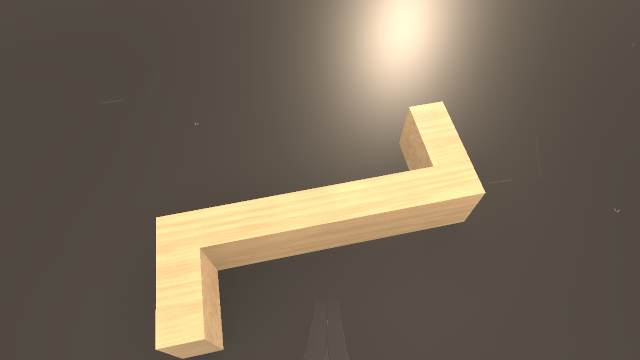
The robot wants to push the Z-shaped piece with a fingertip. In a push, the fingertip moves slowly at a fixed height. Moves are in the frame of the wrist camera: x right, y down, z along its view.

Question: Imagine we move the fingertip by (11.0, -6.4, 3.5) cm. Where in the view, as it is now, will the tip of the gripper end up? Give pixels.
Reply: (541, 165)

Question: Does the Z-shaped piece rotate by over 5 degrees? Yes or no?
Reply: No
